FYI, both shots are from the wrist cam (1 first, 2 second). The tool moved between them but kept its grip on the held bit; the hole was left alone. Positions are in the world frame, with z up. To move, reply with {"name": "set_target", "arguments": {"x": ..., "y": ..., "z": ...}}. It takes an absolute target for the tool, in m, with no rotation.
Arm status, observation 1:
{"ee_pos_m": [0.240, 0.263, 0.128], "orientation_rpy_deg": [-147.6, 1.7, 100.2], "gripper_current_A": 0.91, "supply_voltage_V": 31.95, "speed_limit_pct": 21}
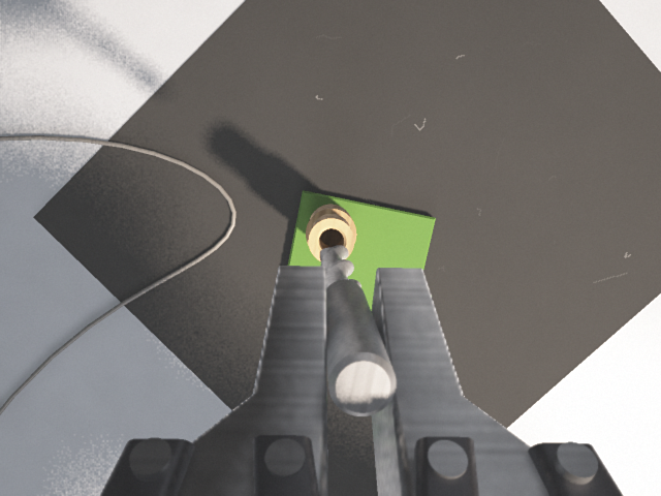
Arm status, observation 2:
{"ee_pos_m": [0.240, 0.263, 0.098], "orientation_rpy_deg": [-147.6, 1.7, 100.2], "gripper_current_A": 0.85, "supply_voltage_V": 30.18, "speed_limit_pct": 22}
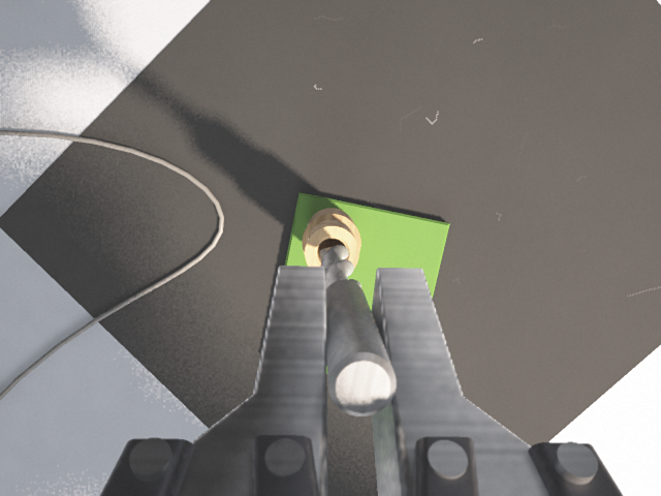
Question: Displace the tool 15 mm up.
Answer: {"name": "set_target", "arguments": {"x": 0.240, "y": 0.263, "z": 0.113}}
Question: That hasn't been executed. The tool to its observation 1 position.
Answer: {"name": "set_target", "arguments": {"x": 0.240, "y": 0.263, "z": 0.128}}
